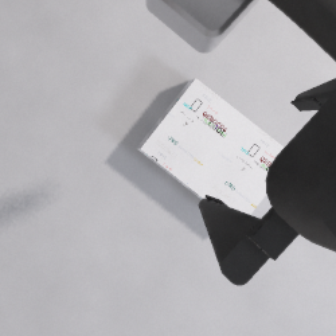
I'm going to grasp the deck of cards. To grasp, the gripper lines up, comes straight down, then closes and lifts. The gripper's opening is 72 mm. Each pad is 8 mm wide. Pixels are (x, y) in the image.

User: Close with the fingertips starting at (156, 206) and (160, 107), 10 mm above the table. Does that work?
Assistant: No
